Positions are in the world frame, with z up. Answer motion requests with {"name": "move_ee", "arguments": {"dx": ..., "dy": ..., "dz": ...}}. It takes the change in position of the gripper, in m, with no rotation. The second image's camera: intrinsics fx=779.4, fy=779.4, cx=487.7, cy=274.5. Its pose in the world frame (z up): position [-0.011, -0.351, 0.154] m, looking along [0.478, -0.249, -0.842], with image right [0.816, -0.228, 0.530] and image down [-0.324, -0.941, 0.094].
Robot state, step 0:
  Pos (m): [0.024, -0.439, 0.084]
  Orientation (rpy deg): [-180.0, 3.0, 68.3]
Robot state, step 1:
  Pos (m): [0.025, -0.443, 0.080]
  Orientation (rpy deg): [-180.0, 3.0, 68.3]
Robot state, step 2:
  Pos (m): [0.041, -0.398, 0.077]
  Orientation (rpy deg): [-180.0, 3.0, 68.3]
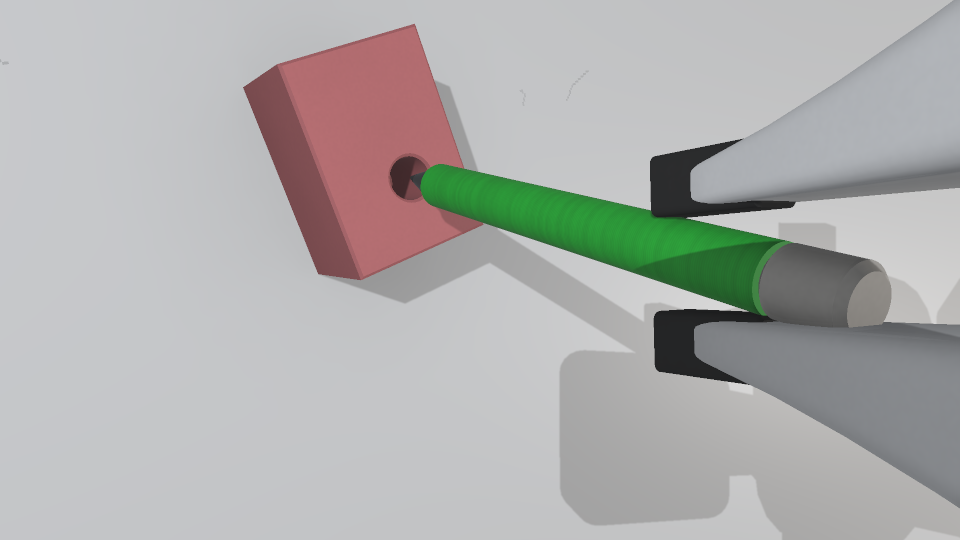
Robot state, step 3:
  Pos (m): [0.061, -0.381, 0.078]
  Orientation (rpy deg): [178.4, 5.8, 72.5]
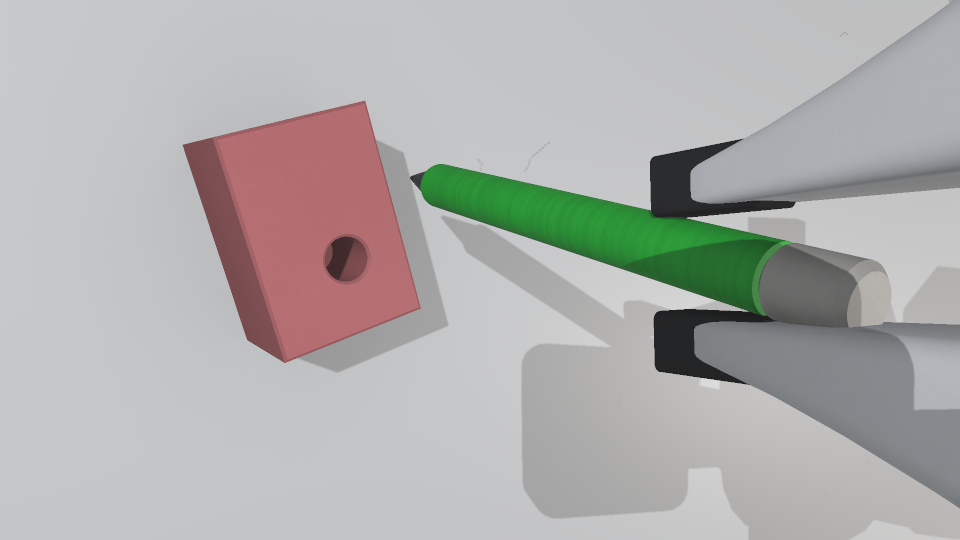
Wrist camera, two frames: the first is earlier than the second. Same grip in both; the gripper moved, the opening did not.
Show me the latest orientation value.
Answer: [178.4, 5.8, 72.5]
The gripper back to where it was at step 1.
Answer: {"name": "move_ee", "arguments": {"dx": -0.036, "dy": -0.062, "dz": 0.002}}
